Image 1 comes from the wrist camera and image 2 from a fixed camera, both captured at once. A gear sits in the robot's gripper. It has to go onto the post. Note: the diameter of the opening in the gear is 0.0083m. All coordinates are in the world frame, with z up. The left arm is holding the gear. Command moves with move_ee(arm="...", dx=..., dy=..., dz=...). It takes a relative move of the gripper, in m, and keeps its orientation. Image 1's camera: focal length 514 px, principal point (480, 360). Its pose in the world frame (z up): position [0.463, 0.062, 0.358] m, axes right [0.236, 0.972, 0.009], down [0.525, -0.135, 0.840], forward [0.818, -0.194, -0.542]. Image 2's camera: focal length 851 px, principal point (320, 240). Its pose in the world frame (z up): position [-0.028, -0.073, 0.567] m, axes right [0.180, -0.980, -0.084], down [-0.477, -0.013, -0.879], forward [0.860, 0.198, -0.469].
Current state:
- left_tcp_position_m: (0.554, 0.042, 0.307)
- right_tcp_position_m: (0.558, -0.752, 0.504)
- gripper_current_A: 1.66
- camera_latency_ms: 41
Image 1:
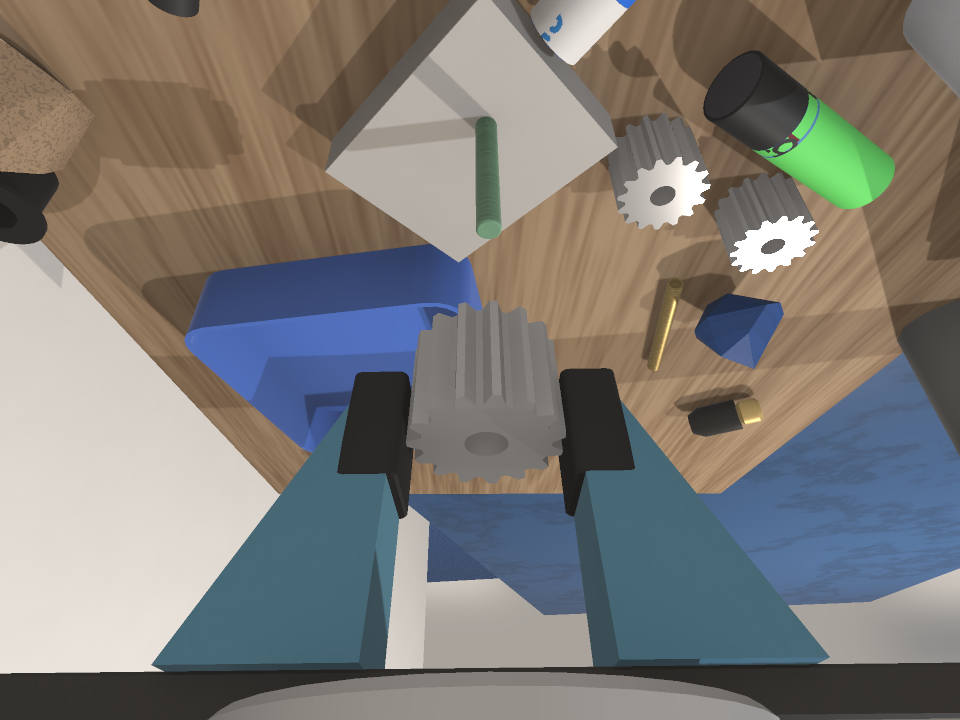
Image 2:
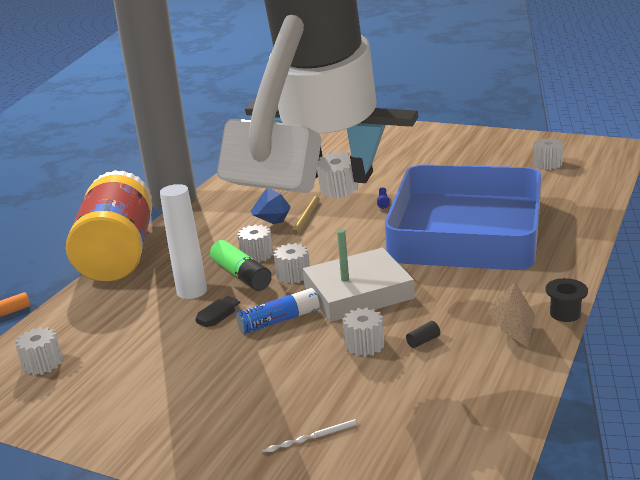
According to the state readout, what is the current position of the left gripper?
(0.554, 0.042, 0.307)
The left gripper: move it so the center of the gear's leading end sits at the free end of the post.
move_ee(arm="left", dx=0.000, dy=0.002, dz=-0.037)
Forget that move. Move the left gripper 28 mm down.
move_ee(arm="left", dx=0.000, dy=0.000, dz=-0.028)
